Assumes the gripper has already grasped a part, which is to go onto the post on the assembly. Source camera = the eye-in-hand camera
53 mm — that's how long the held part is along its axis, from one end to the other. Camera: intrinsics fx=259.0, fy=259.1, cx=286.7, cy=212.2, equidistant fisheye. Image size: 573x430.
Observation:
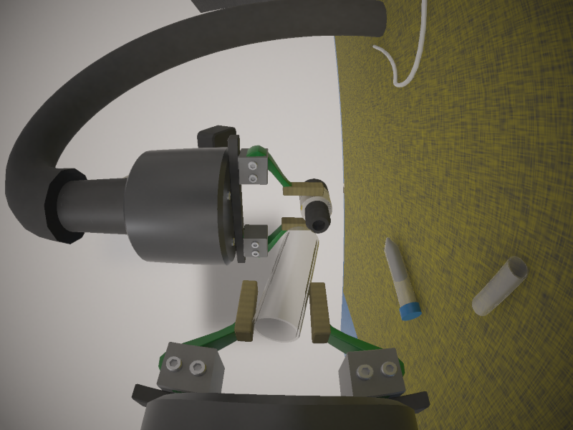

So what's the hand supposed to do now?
Swing the part's tail end 12° right, pivoting on its leading end. Move the part 10.4 mm right and 8.3 mm away from the camera. Then push it straight on.
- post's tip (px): (318, 225)
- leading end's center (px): (301, 240)
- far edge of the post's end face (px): (319, 233)
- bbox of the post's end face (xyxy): [308, 217, 328, 233]
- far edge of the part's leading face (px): (303, 254)
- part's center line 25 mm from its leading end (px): (291, 276)
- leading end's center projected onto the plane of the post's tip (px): (300, 215)
